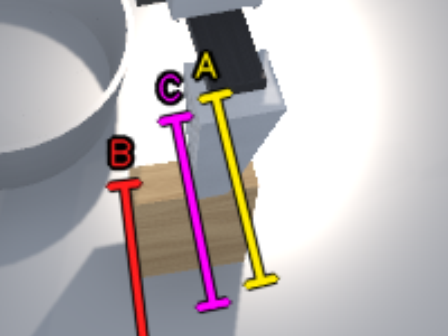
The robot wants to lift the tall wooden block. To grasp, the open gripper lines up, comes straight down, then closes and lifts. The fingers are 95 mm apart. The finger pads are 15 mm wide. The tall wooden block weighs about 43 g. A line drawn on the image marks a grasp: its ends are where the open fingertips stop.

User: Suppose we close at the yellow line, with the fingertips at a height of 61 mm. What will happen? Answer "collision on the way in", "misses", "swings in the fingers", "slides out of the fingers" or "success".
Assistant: success
